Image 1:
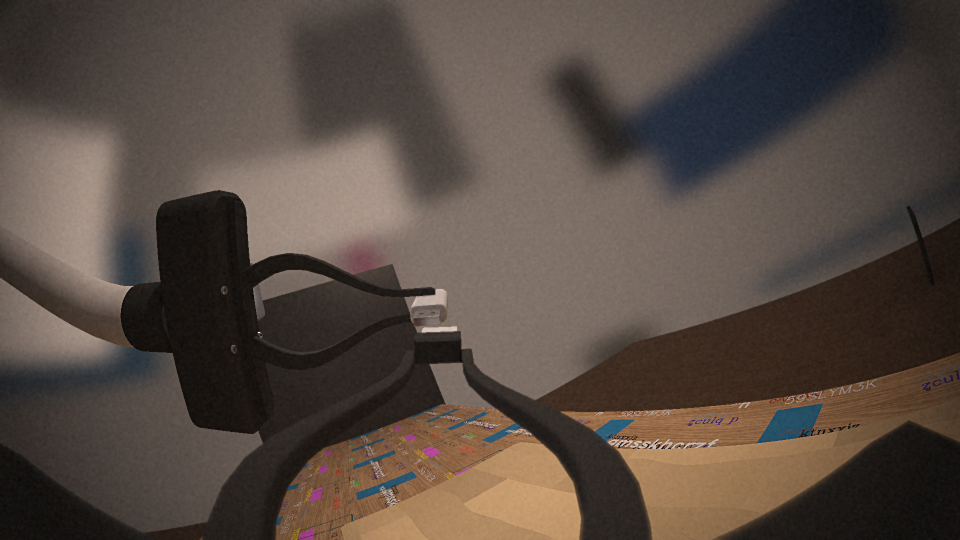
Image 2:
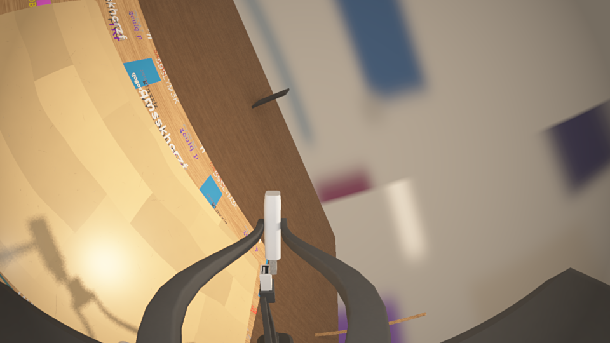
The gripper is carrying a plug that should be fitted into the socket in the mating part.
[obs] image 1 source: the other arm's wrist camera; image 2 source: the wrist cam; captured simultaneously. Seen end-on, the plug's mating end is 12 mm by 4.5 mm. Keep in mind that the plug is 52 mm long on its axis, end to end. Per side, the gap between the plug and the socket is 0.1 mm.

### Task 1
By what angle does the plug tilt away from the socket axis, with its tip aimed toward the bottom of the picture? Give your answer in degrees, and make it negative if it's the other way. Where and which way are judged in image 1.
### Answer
3

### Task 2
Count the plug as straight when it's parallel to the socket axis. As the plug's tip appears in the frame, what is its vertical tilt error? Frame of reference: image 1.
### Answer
Tip tilted down

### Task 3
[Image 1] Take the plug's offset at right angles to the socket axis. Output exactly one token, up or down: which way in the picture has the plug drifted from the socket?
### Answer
up

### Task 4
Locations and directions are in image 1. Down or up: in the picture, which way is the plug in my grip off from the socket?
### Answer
up
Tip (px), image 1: (426, 321)
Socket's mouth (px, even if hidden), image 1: (440, 335)
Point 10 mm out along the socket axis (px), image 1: (441, 329)
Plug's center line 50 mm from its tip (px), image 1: (432, 297)
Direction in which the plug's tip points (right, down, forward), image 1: [0.08, 0.11, -0.99]
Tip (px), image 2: (273, 270)
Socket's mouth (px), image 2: (265, 269)
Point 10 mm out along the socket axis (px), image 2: (263, 256)
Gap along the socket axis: 2.5 mm
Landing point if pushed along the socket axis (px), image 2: (273, 273)
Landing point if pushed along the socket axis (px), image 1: (426, 322)
